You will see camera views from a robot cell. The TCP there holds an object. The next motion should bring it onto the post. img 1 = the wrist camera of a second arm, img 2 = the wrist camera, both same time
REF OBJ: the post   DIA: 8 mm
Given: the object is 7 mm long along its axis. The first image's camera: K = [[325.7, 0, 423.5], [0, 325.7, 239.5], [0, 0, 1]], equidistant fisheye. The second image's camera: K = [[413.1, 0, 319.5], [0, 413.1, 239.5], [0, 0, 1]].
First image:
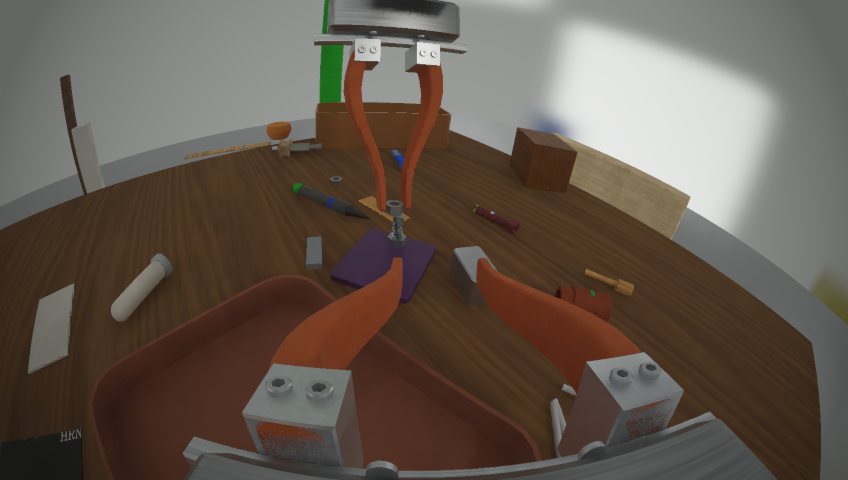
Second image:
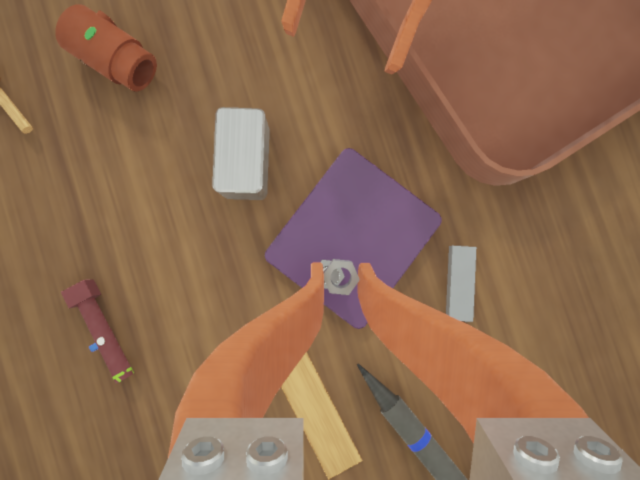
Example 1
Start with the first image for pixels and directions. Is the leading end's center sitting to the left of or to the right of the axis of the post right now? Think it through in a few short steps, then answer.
Leading end at (393, 212), post at (398, 215)
Gap along the axis ≈ 3.3 mm
Pushed straight on, it lands at (393, 215)
Its miss has a component of 4.8 px to the left
Scale that way ≈ 1.34 px/mm
Offset = 4.8 / 1.34 = 3.6 mm
=> Left

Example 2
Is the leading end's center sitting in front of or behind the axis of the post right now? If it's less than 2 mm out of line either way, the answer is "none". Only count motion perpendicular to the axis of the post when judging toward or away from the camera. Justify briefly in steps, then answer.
Leading end at (393, 212), post at (398, 215)
Gap along the axis ≈ 3.3 mm
Pushed straight on, it lands at (393, 215)
Its miss has a component of 0.9 px toward the viewer
Scale that way ≈ 0.65 px/mm
Offset = 0.9 / 0.65 = 1.4 mm
=> none
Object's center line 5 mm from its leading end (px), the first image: (394, 205)
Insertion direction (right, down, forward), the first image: [-0.10, 0.83, 0.54]
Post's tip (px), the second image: (330, 275)
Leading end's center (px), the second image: (340, 275)
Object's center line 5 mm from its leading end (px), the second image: (340, 277)
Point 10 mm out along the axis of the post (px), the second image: (331, 276)
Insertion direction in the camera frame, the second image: [-0.02, 0.06, 1.00]
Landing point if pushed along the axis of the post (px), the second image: (339, 275)

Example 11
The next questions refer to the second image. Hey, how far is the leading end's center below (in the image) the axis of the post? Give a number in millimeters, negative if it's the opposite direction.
-0.2
